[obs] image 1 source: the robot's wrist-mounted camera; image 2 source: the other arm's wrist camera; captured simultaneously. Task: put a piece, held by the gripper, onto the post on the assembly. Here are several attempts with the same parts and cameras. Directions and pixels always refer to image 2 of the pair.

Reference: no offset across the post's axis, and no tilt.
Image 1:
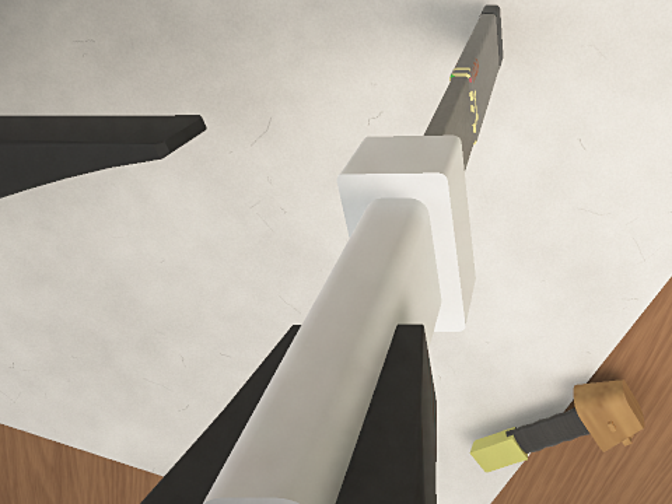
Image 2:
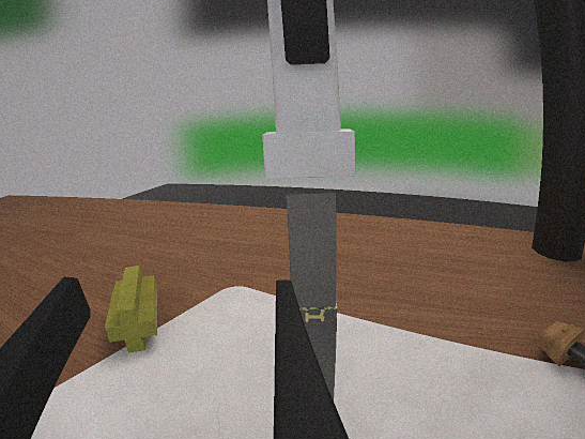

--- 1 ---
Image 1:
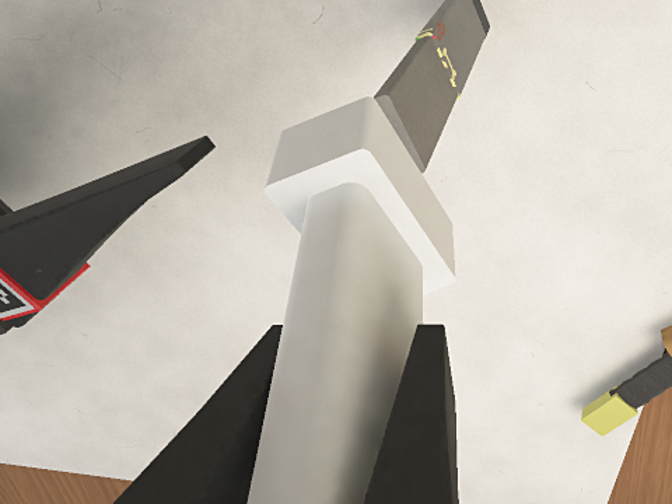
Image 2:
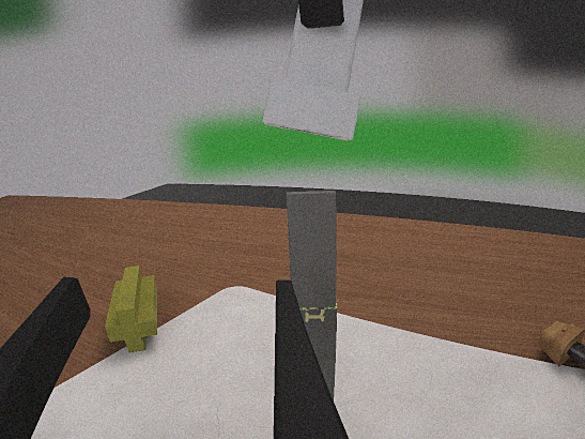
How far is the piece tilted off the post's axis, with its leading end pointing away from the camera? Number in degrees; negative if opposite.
-6
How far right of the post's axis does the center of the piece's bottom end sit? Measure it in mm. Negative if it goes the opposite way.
-0.3
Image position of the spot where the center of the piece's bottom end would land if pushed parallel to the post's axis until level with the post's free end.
[310, 192]

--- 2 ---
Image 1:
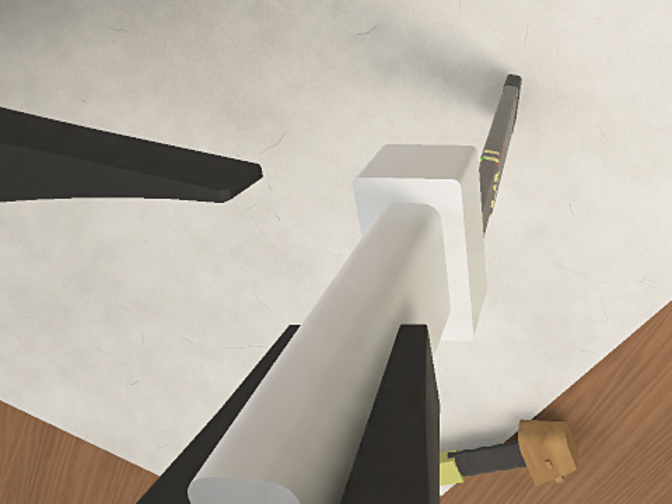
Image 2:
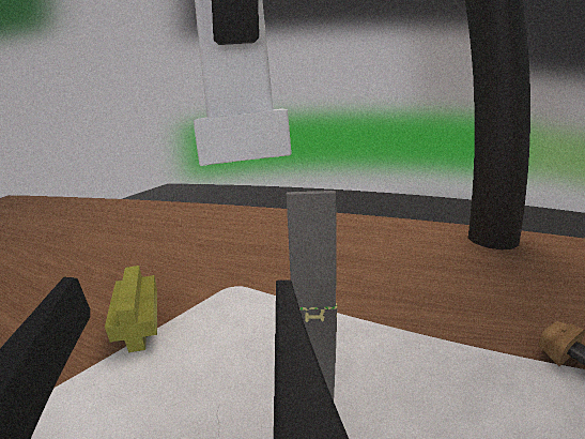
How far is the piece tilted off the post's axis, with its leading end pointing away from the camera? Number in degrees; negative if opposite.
2
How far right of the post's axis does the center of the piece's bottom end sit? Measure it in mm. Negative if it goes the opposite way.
-19.3
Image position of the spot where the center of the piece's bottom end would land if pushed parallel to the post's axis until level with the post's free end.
[248, 197]
